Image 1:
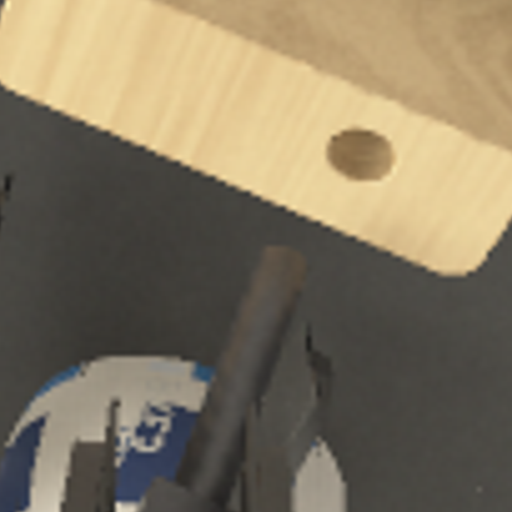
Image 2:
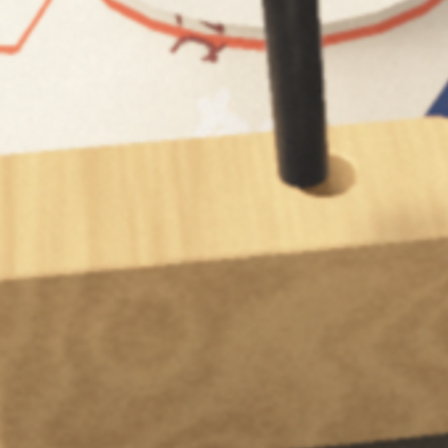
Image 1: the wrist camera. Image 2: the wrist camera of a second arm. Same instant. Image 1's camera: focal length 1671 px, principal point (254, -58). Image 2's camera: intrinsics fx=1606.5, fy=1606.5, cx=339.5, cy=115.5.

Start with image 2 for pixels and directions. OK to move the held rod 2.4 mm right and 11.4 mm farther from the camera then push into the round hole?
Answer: Not yet. Tilt the held rod's tail end 3° right, pivoting on its leading end. Then make that move, and slide it straight in.
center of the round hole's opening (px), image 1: (361, 157)
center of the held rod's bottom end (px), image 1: (282, 264)
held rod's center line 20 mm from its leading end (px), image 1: (237, 391)
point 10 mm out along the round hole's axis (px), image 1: (347, 214)
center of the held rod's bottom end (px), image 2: (303, 170)
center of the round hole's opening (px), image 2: (323, 173)
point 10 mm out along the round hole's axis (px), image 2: (324, 112)
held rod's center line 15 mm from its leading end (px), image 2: (295, 70)
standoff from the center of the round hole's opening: 10.7 mm
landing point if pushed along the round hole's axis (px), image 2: (304, 237)
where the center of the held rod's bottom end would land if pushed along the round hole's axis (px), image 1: (299, 203)
